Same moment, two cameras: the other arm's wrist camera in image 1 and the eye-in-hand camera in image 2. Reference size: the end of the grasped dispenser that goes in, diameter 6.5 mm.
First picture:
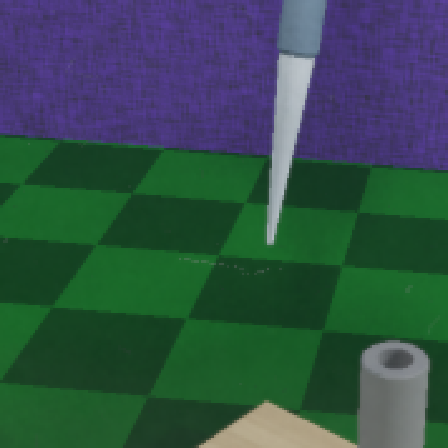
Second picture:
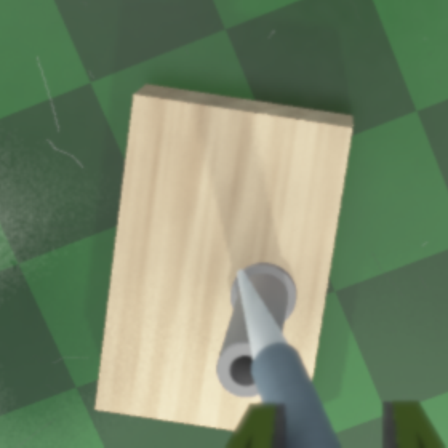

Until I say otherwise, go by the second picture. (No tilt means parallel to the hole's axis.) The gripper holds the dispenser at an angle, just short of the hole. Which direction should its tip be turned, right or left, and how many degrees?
Right, 15 degrees

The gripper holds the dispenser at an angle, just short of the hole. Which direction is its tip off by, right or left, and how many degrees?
Left, 15 degrees

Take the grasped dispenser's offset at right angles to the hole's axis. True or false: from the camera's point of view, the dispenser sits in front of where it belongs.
True

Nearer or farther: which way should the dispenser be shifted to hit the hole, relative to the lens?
Farther

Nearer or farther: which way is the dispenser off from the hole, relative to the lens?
Nearer
